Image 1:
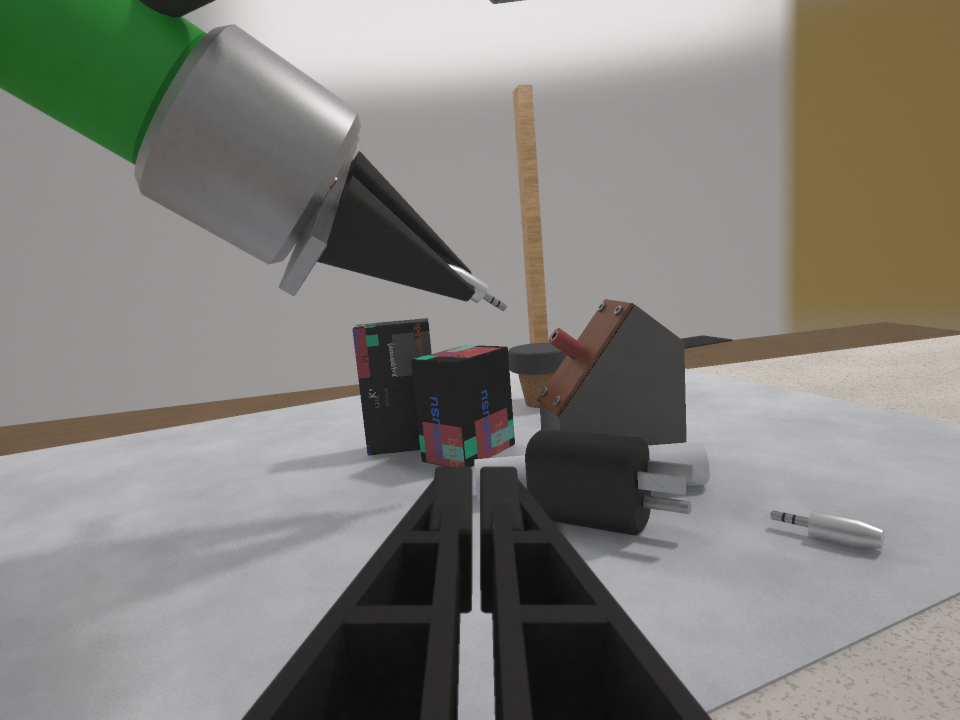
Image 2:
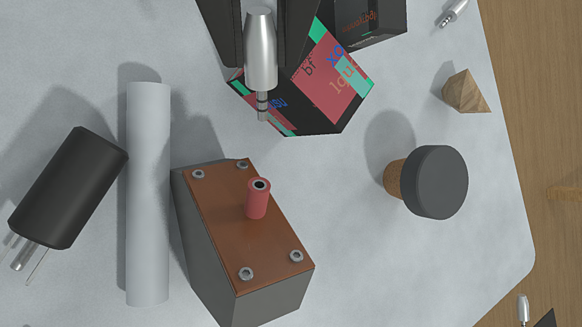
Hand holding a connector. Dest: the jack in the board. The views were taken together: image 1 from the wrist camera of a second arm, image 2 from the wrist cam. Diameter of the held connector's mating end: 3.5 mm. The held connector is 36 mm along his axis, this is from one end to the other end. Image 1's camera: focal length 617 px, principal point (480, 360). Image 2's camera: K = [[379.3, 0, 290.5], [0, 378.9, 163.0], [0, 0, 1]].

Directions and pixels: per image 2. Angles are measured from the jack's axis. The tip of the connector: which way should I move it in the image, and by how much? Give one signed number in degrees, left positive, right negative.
9°
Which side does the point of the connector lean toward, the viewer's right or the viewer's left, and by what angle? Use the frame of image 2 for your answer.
The viewer's right, 9°
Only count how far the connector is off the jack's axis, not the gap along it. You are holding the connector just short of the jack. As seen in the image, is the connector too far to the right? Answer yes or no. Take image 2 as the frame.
No
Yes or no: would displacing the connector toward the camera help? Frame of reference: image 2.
Yes
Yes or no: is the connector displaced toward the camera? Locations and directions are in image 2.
No
